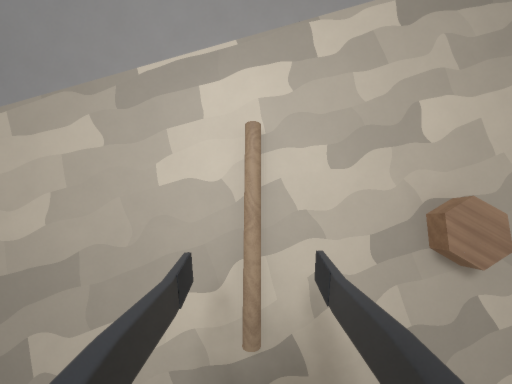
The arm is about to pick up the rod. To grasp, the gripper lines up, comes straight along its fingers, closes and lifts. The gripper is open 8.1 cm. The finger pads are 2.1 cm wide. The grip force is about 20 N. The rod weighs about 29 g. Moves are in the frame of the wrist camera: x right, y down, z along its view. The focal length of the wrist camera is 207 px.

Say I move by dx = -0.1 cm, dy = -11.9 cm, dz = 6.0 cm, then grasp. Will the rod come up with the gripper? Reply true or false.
false

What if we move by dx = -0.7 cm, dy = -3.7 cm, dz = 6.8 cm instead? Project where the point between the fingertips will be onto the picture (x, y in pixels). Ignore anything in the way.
(247, 203)

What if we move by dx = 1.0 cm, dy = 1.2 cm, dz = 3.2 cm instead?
(266, 266)
